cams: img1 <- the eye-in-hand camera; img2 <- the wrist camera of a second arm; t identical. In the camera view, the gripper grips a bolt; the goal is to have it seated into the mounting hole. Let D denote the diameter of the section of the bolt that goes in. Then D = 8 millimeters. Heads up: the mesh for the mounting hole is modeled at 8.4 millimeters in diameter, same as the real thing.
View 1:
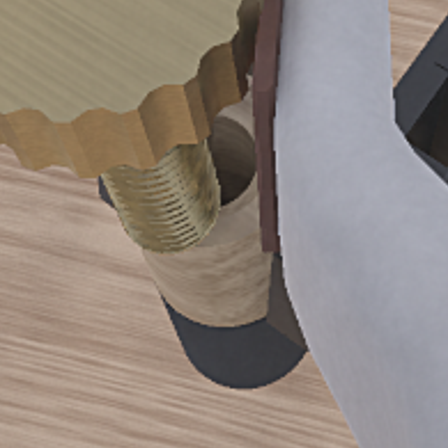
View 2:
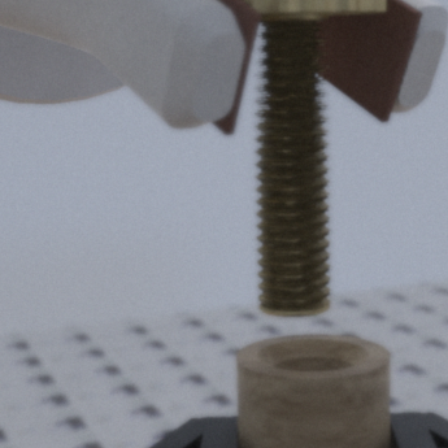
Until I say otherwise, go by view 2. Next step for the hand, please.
Shift the bolt 1.9 mm right and 5.8 mm toward the camera. Then push it straight in.
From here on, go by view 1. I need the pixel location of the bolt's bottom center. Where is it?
[171, 206]
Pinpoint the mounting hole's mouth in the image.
[206, 153]
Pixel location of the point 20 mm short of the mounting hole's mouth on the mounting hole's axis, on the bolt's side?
[177, 41]
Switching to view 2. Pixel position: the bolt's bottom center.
[294, 308]
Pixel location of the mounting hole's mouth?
[312, 354]
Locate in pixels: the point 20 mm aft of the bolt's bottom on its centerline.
[291, 117]
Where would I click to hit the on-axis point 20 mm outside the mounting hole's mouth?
[310, 156]
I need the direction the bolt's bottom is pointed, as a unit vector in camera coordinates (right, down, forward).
[0.02, 0.97, 0.23]
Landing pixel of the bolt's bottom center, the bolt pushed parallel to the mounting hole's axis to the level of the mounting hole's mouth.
[294, 339]
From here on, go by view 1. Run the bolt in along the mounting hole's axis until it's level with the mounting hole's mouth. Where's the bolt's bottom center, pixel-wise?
[176, 221]
